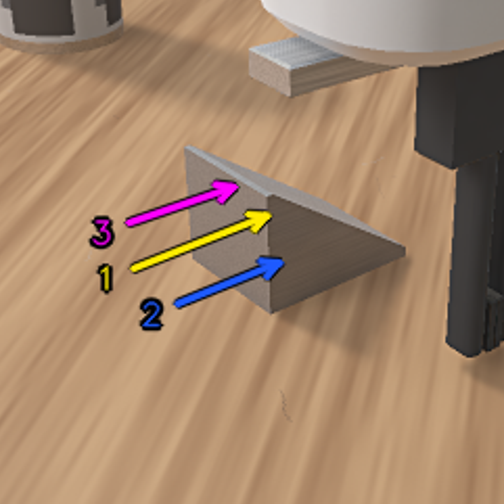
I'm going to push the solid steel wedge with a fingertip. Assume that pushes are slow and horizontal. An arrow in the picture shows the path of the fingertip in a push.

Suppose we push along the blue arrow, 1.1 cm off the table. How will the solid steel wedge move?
It slides, and turns counterclockwise by about 20° (seen from above).
